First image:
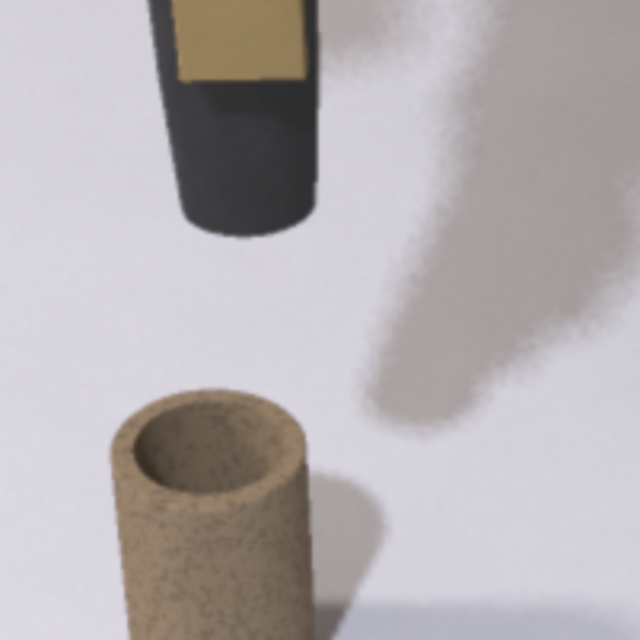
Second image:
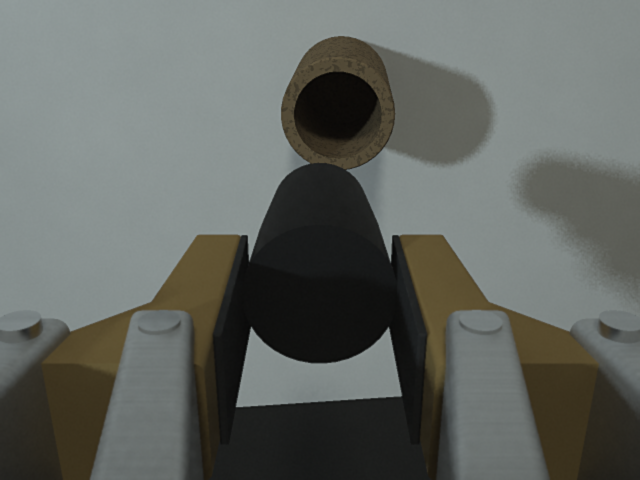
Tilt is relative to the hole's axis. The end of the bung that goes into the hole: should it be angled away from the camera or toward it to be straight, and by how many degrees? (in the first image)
Away from the camera, 3°
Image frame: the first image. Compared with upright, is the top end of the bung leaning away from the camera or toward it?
away
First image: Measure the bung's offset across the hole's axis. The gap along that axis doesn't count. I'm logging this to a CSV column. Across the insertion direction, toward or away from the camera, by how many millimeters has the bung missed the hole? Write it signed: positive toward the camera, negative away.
2.9
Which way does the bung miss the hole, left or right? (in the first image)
right
